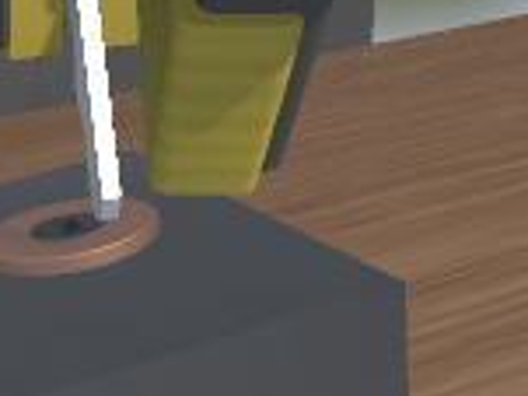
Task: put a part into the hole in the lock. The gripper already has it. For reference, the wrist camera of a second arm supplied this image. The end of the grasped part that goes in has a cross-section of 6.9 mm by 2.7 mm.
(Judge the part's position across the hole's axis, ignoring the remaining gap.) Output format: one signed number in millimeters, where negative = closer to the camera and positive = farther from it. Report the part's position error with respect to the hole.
-16
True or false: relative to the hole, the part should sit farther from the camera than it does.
True
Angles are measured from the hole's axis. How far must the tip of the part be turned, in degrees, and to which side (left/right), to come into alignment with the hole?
2 degrees, right
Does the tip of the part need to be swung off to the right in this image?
Yes.
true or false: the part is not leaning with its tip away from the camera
true
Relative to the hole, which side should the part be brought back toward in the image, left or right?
Left
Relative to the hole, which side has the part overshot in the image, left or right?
Right
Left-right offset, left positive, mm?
-6 mm
